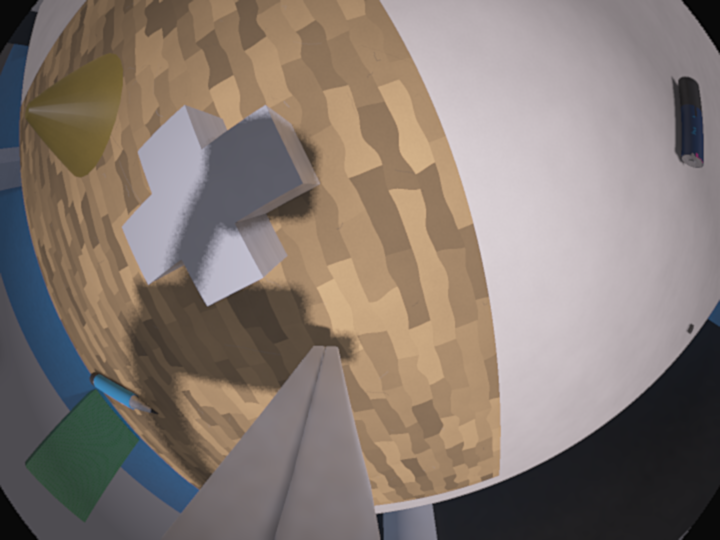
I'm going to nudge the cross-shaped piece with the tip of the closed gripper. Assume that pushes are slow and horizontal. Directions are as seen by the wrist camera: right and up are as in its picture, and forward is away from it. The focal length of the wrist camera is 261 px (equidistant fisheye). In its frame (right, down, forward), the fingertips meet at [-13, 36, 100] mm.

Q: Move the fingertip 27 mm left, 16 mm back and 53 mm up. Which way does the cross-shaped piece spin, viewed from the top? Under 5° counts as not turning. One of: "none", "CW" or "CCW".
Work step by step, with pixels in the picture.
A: The push goes from [327, 359] to [245, 222].
In the picture, it goes mostly up.
The center of mass is at [209, 203].
The push's line passes right of the center of mass.
Pushing up, right of the center of mass, turns it counterclockwise.
Answer: CCW

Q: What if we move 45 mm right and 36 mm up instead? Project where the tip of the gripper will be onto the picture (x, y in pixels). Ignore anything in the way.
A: [439, 268]
